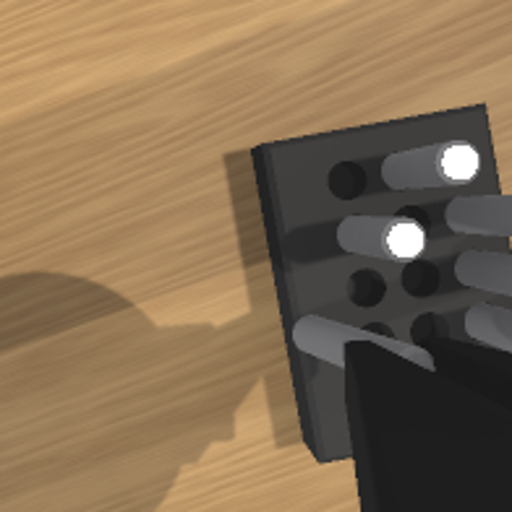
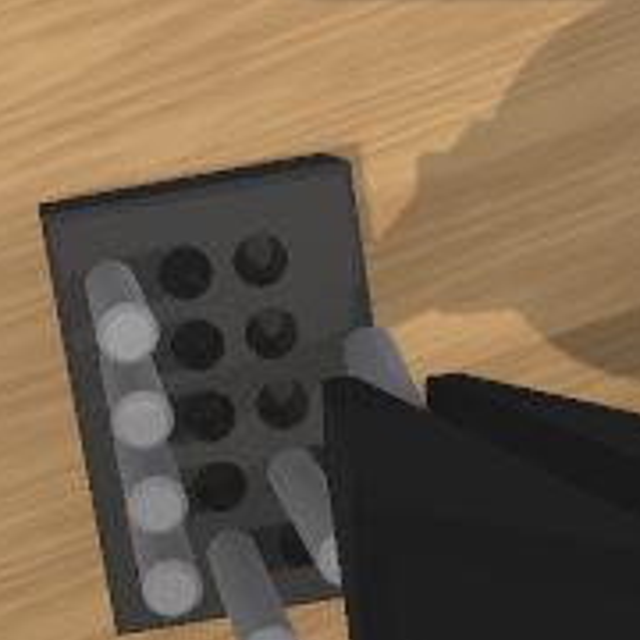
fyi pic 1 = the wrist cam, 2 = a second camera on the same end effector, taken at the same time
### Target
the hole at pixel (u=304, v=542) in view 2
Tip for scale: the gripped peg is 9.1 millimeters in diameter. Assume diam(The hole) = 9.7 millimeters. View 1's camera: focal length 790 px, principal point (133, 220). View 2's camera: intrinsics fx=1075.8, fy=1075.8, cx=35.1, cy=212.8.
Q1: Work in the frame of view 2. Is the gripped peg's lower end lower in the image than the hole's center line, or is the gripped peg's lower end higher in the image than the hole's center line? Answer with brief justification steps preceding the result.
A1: Leading end at (370, 349), hole at (304, 542)
Gap along the axis ≈ 2.4 mm
Pushed straight in, it lands at (366, 346)
Its miss has a component of 196.4 px up in the image
Scale that way ≈ 5.28 px/mm
Offset = 196.4 / 5.28 = 37.2 mm
=> Higher
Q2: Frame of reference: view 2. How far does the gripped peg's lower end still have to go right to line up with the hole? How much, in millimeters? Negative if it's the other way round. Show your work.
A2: Leading end at (370, 349), hole at (304, 542)
Gap along the axis ≈ 2.4 mm
Pushed straight in, it lands at (366, 346)
Its miss has a component of 53.7 px right
Scale that way ≈ 5.49 px/mm
Offset = 53.7 / 5.49 = 9.8 mm
=> -9.8
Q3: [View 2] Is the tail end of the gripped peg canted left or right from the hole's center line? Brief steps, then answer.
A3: Leading end at (370, 349)
20 mm back along its center line: (381, 381)
If it were straight, that would be at (408, 382)
The difference has a component of 25.9 px left
At about 6.27 px/mm, that's 25.9 / 6.27 = 4.1 mm
Its tail end leans asin(4.1 / 20) = 12° that way, so its leading end points right
=> Left
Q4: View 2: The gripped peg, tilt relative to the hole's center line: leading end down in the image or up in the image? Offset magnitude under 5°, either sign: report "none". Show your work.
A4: Leading end at (370, 349)
20 mm back along its center line: (381, 381)
If it were straight, that would be at (408, 382)
The difference has a component of 0.3 px down in the image
At about 6.09 px/mm, that's 0.3 / 6.09 = 0.0 mm
Its tail end leans asin(0.0 / 20) = 0° that way
=> none
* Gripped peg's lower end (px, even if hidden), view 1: (308, 332)
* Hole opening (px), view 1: (347, 180)
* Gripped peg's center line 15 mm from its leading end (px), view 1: (336, 343)
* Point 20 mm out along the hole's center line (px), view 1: (371, 177)
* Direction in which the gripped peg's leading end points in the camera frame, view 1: [-0.20, -0.01, 0.98]
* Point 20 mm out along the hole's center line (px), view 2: (334, 595)
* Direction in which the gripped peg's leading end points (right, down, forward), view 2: [0.21, -0.13, 0.97]
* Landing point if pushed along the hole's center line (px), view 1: (306, 331)
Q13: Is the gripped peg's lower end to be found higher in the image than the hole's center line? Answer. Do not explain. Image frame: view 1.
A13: No
